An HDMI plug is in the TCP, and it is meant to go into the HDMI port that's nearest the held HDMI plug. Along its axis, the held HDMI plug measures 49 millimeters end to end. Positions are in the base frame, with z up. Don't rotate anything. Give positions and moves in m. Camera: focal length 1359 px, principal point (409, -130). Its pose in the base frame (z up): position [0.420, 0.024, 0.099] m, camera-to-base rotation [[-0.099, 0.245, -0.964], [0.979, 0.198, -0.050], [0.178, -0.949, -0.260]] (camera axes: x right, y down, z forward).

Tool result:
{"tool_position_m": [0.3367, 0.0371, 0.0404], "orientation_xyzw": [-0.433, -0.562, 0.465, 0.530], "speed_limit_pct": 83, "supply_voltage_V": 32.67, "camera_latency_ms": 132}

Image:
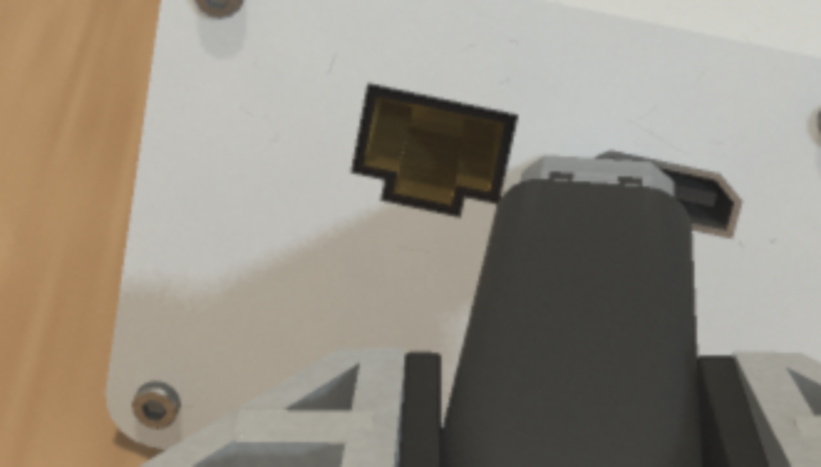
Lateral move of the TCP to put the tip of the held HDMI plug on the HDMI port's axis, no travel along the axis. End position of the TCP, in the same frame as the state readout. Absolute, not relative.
[0.3367, 0.0429, 0.0401]
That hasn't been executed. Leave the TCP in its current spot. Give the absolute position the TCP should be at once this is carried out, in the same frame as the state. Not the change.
[0.3367, 0.0371, 0.0404]
